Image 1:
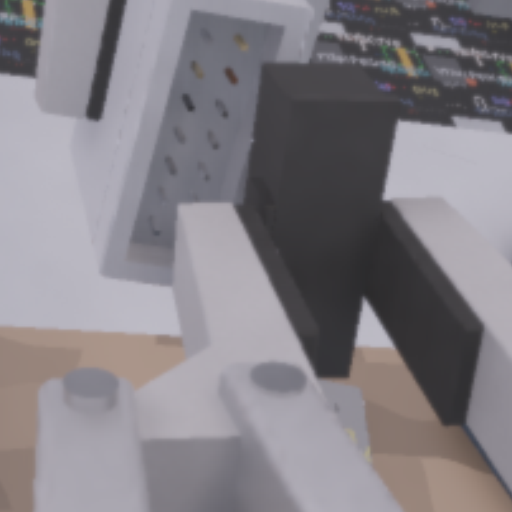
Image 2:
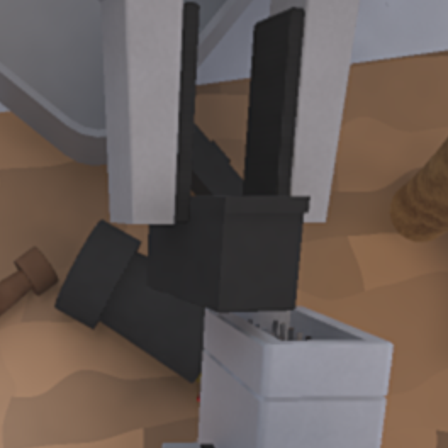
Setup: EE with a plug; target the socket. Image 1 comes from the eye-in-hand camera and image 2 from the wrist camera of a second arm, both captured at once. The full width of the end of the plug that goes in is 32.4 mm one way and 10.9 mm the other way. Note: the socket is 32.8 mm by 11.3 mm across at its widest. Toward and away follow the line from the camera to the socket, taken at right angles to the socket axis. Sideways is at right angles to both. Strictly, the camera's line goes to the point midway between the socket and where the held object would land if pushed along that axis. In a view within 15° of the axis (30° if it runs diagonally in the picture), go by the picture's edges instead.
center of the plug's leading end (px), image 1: (289, 192)
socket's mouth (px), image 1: (201, 148)
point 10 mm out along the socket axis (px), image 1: (218, 183)
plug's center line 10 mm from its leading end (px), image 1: (311, 229)
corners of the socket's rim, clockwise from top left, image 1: (191, 9), (286, 26), (210, 274), (124, 261)
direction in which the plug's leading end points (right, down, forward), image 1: [-0.03, -0.46, 0.89]
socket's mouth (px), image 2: (286, 322)
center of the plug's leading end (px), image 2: (212, 297)
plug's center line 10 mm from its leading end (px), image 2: (216, 228)
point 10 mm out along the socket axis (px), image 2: (292, 253)
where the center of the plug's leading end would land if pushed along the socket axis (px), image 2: (211, 320)
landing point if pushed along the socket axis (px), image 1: (282, 180)

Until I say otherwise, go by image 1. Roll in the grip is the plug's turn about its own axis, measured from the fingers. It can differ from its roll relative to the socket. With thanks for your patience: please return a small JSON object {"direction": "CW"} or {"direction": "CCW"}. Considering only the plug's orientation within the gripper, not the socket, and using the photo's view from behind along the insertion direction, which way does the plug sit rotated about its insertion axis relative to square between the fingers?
{"direction": "CW"}

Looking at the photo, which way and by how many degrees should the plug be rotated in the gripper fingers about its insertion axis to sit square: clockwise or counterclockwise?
counterclockwise, 2.5°

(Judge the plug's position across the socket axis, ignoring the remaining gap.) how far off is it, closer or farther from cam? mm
farther, 8.9 mm

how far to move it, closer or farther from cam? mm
closer, 8.9 mm

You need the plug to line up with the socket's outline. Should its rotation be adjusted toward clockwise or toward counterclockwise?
It should be adjusted toward clockwise.

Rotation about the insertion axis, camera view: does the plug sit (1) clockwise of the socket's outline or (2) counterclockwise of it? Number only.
2
